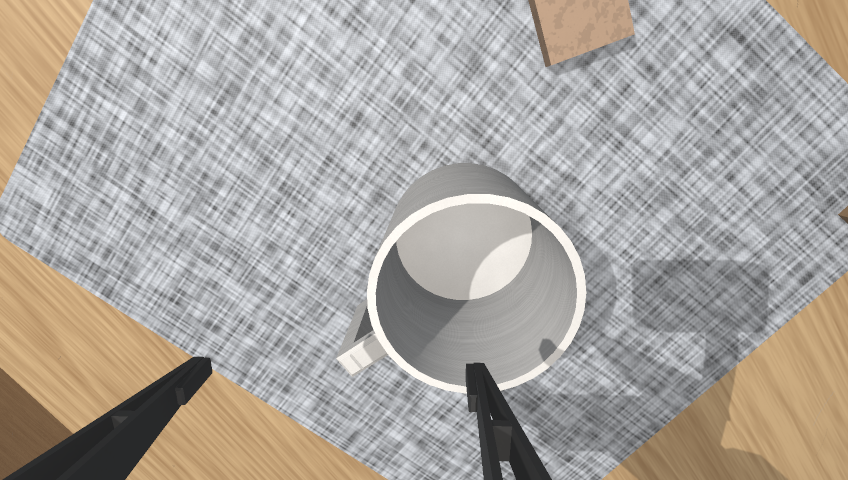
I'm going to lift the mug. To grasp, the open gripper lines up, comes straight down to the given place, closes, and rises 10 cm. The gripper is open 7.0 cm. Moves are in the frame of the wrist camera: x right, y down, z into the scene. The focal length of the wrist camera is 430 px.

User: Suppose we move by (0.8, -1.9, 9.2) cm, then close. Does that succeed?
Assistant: Yes

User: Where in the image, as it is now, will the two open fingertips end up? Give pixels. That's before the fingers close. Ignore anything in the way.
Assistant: (321, 270) and (464, 273)

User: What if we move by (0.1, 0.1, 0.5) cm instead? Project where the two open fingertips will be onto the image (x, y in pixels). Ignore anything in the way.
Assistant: (222, 364) and (465, 369)

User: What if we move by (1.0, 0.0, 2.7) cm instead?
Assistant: (281, 341) and (488, 345)

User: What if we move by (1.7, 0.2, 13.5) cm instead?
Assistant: (353, 302) and (472, 304)

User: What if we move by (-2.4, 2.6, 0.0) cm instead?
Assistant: (124, 459) and (376, 466)

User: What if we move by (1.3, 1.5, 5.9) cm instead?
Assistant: (313, 359) and (483, 362)

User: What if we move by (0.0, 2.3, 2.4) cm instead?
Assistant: (248, 413) and (458, 419)

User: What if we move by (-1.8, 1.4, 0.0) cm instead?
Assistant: (149, 414) and (401, 420)
